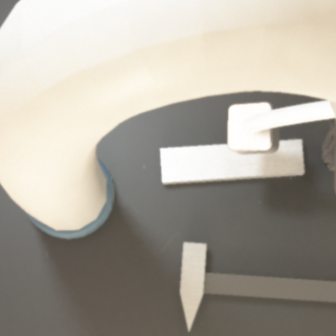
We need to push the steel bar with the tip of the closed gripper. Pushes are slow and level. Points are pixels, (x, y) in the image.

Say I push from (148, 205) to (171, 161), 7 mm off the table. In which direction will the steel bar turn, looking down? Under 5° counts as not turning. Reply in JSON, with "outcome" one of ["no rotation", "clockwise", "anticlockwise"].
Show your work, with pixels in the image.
In the image, it goes mostly up.
The center of mass is at (231, 162).
The push's line passes left of the center of mass.
Pushing up, left of the center of mass, turns it clockwise.
Answer: {"outcome": "clockwise"}
